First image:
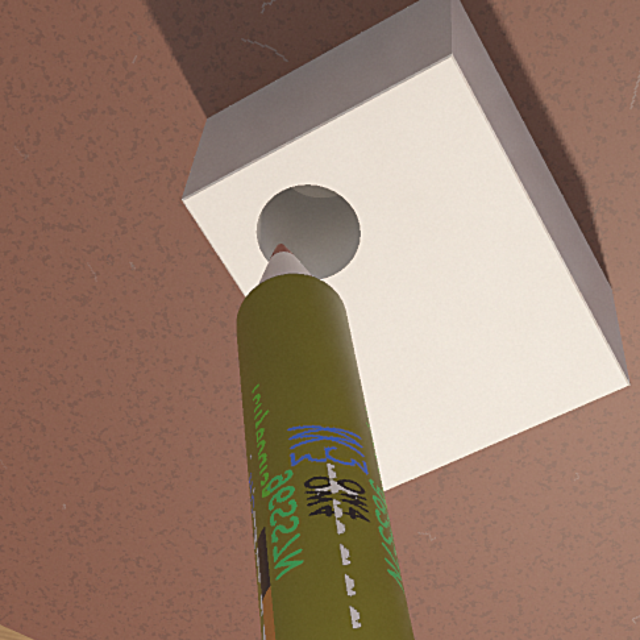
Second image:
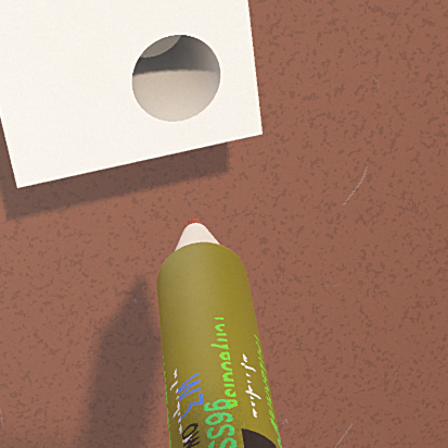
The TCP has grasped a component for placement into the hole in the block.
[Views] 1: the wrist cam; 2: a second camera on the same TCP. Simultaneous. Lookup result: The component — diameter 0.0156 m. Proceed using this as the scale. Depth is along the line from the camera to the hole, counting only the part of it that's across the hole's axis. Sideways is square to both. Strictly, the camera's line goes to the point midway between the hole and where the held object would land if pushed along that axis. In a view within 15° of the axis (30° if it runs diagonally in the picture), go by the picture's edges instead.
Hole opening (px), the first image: (308, 233)
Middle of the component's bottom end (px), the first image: (280, 248)
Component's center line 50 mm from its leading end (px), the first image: (305, 416)
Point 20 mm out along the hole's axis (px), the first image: (300, 285)
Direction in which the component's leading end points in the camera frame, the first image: [-0.04, -0.56, 0.83]
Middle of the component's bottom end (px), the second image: (193, 220)
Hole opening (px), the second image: (176, 79)
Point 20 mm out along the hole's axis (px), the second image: (195, 119)
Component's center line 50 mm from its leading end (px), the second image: (213, 360)
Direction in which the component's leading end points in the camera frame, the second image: [-0.04, -0.56, 0.83]
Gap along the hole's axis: 34.7 mm
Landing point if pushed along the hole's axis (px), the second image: (160, 142)
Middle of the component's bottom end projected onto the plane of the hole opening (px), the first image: (297, 159)
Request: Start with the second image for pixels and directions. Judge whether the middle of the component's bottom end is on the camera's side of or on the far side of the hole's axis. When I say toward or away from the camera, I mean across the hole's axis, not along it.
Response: Far side
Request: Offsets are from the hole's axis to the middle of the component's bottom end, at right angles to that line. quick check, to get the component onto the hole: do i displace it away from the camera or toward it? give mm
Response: toward the camera, 11.1 mm
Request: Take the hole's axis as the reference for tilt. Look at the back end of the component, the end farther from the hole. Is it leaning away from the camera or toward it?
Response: Toward it
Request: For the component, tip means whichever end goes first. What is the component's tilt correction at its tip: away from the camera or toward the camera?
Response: The tip needs 5.3° toward the camera.
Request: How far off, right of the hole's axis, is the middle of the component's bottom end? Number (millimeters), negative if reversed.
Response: -8.2
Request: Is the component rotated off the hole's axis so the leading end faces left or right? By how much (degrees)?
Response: Right, 6.2°
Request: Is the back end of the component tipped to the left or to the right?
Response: left
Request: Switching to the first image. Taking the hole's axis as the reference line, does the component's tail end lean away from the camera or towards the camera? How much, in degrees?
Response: Towards, 1.9°
